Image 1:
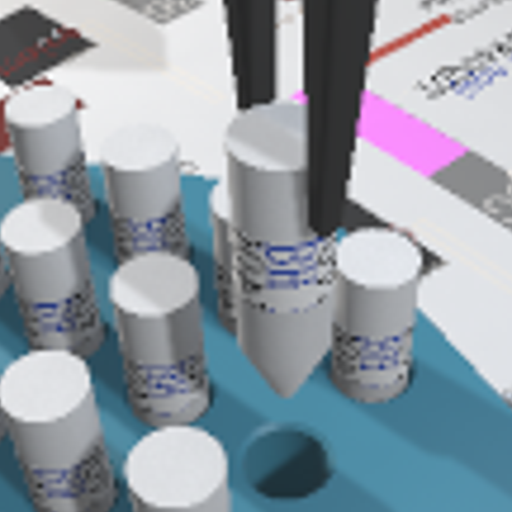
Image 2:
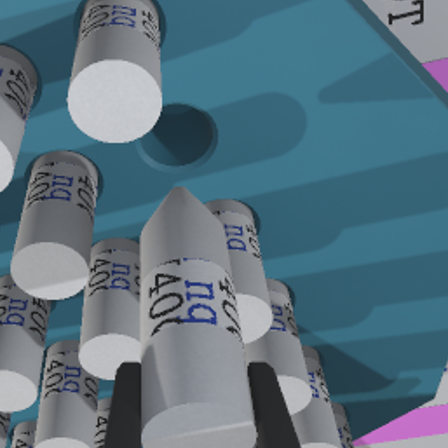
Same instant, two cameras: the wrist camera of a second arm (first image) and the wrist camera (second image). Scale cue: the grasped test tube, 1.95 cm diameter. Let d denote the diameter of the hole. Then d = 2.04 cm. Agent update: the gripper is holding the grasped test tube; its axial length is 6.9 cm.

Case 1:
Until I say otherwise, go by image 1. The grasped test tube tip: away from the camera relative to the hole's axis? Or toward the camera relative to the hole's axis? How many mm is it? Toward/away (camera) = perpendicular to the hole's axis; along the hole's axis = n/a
0.3 mm away
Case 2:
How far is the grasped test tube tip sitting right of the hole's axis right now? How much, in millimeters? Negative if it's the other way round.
0.0
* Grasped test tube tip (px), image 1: (285, 388)
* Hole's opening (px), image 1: (286, 460)
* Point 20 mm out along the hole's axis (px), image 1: (285, 406)
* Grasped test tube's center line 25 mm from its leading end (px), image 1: (284, 309)
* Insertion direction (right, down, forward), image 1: [0.04, 0.54, 0.84]
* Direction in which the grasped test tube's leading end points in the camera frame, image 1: [0.03, 0.54, 0.84]
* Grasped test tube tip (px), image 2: (179, 194)
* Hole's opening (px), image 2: (176, 138)
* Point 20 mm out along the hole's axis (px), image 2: (179, 180)
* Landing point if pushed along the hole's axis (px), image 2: (175, 138)
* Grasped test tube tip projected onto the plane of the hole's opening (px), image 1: (285, 459)
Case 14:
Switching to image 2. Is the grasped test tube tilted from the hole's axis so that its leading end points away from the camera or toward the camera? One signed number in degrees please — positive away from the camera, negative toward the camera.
0
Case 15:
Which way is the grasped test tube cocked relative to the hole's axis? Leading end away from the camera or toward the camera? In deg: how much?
0°
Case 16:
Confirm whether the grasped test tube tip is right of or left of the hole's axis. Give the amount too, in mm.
0.3 mm left
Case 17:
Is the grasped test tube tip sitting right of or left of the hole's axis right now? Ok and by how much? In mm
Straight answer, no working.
0.3 mm left
